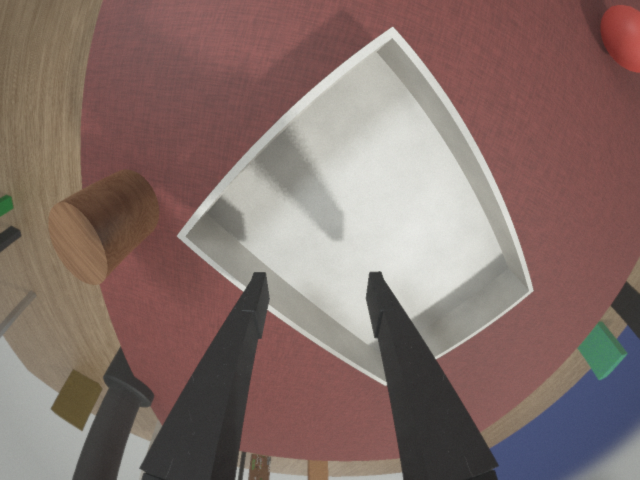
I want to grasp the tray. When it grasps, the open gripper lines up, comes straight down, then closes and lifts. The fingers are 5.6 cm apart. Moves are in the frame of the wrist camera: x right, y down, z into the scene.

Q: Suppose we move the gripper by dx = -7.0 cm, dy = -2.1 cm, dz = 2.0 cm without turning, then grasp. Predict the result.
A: It's held firmly, and lifts cleanly.

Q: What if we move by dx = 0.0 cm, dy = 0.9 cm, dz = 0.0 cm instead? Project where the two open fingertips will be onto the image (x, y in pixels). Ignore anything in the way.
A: [268, 301] and [366, 300]

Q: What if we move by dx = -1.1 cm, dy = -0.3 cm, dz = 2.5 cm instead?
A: [259, 275] and [344, 275]

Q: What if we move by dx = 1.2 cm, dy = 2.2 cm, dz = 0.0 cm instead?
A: [289, 323] and [385, 321]

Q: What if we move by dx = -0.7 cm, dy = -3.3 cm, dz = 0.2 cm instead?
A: [255, 228] and [354, 228]

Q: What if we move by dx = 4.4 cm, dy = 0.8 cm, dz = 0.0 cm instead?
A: [346, 300] and [436, 296]

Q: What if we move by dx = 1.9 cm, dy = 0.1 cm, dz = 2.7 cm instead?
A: [304, 280] and [386, 279]
